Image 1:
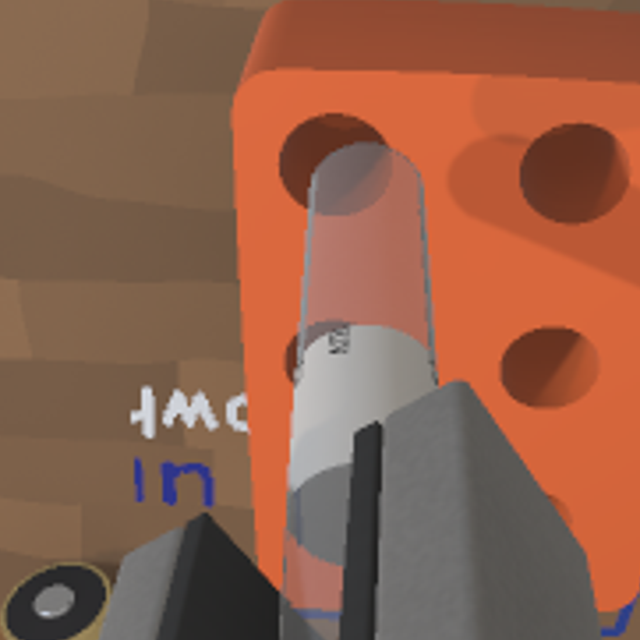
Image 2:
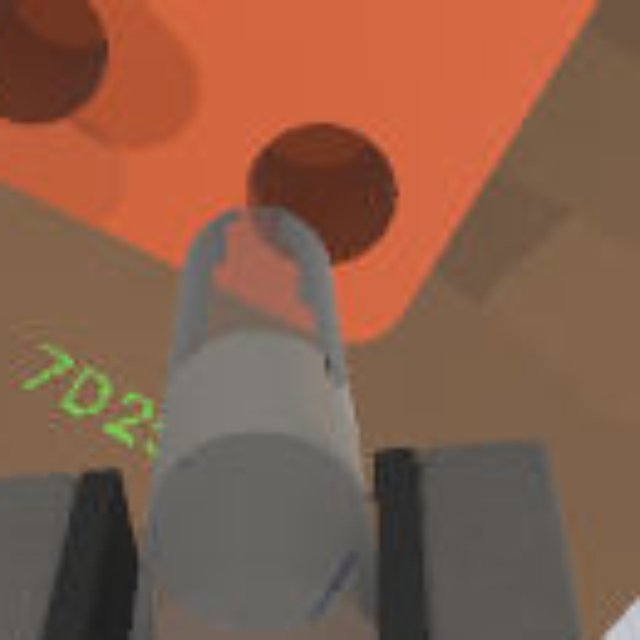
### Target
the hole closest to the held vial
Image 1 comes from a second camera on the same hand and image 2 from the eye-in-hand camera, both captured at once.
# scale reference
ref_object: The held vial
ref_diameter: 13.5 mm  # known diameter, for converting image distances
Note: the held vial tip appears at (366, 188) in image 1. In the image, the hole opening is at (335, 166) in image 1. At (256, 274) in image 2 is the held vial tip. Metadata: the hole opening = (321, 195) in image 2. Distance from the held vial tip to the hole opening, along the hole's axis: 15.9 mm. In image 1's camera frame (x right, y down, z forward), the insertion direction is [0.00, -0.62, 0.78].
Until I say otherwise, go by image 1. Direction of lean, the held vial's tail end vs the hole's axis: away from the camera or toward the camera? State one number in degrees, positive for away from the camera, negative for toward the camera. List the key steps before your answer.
Leading end at (366, 188)
30 mm back along its center line: (366, 349)
If it were straight, that would be at (360, 324)
The difference has a component of 25.2 px away from the camera
At about 8.57 px/mm, that's 25.2 / 8.57 = 2.9 mm
Its tail end leans asin(2.9 / 30) = 6° that way, so its leading end points toward the camera
Answer: 6

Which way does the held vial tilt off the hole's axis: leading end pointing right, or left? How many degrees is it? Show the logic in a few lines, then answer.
Leading end at (366, 188)
30 mm back along its center line: (366, 349)
If it were straight, that would be at (360, 324)
The difference has a component of 7.9 px right
At about 10.3 px/mm, that's 7.9 / 10.3 = 0.8 mm
Its tail end leans asin(0.8 / 30) = 2° that way, so its leading end points left
Answer: Left, 2°

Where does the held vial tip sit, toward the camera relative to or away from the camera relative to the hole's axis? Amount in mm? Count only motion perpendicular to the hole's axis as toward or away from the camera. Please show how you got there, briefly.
Image 1: leading end at (366, 188), hole at (335, 166)
Image 2: leading end at (256, 274), hole at (321, 195)
Let g be the gap along the axis, d the offset away from image 1's camera, and s the offset to the right in image 1
s ≈ 4.2 mm
In image 1 it looks 2.2 mm out along the axis: 0.42 g + 0.91 d - 0.03 s = 2.2
In image 2 it looks 7.0 mm out along the axis: 0.34 g - 0.78 d - 0.52 s = 7.0
Solving: g = 16.0 mm, d = -4.8 mm
Answer: Toward, 4.8 mm

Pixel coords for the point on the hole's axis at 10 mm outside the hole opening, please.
(332, 199)

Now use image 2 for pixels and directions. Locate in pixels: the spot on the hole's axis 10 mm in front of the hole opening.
(322, 232)

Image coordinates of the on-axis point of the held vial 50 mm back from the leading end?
(258, 520)

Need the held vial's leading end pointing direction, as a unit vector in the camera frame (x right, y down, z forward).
[-0.05, -0.39, 0.92]

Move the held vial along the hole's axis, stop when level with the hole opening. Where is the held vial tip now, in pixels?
(261, 213)

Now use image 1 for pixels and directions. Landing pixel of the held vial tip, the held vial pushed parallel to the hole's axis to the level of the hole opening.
(369, 135)
